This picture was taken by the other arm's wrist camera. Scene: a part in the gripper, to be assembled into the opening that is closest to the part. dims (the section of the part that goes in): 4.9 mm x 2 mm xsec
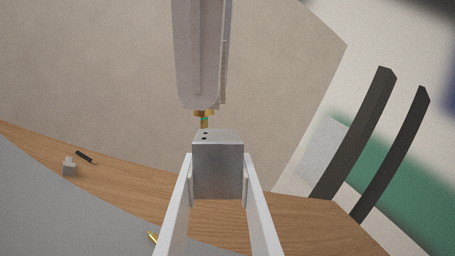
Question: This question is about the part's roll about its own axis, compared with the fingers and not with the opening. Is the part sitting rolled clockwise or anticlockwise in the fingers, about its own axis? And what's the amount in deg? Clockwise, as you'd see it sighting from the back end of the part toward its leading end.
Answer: Hard to tell from this view: probably between 45° clockwise and 4° anticlockwise. I'd look again from closer, or from another side.

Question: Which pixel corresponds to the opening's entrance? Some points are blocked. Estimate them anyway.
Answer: (204, 138)

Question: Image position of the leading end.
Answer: (204, 128)

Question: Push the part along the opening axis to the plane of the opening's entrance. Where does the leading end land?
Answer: (204, 138)

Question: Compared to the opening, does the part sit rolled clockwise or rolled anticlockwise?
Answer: Clockwise

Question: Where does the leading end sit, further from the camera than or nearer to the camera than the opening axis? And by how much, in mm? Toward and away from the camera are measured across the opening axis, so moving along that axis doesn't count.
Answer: Unclear from this view: probably between 9.0 mm nearer and 2.0 mm further. A closer look or another angle would help.

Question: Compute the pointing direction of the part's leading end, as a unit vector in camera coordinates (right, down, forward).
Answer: [-0.02, 0.96, 0.27]

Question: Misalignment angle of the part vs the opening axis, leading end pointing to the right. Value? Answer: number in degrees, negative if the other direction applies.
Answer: 0

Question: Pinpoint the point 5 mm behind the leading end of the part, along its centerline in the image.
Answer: (204, 118)
